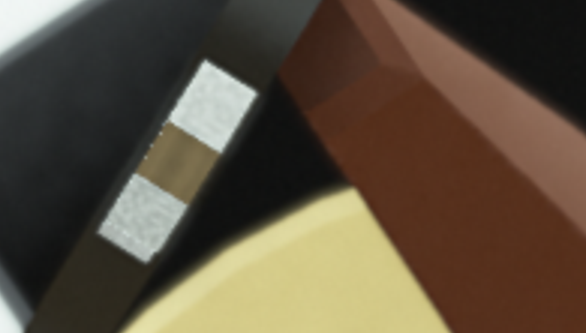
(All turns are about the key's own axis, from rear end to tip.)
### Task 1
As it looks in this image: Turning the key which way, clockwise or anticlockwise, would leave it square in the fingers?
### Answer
clockwise
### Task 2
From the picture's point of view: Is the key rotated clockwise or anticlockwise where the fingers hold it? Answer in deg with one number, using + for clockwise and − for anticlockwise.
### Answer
-25
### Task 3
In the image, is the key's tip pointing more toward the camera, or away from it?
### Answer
toward
